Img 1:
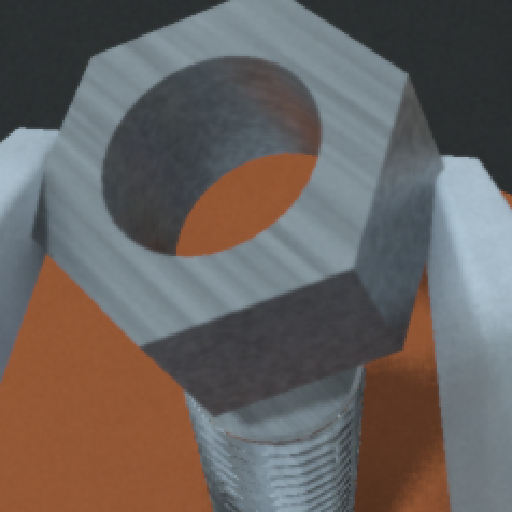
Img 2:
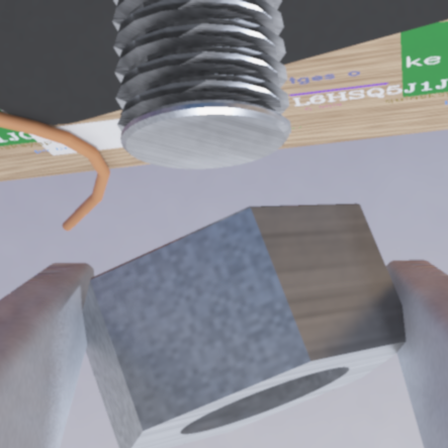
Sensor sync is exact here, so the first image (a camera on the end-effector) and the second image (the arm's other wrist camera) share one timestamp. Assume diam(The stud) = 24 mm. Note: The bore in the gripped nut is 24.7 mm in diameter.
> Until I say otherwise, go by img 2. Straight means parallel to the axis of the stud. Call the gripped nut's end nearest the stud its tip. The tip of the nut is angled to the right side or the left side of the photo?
It is angled to the left side.
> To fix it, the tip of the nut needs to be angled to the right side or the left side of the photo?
It needs to be angled to the right side.
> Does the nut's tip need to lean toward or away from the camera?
It needs to lean toward the camera.
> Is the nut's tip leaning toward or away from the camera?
It's leaning away from the camera.
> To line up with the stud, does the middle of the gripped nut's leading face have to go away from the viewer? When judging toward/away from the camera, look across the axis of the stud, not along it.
No
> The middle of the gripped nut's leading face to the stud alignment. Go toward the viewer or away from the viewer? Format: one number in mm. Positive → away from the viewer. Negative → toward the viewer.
-7.2
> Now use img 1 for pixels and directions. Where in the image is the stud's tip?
x=272, y=353
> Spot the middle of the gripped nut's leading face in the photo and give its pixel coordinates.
x=271, y=241
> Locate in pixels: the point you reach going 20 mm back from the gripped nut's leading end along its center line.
x=210, y=153
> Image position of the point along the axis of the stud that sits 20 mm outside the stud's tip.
x=266, y=277
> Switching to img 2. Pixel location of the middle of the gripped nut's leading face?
x=214, y=266
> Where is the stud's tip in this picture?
x=205, y=143
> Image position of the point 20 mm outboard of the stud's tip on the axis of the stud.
x=214, y=286
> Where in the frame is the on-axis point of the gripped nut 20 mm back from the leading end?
x=264, y=398
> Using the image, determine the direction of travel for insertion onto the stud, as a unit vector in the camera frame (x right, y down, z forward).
[-0.07, -0.98, 0.18]
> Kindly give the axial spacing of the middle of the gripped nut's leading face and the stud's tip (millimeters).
15.7 mm
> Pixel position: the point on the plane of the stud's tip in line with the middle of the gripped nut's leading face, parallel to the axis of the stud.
x=207, y=160
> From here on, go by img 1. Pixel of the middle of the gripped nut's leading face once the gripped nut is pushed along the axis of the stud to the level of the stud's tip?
x=275, y=303
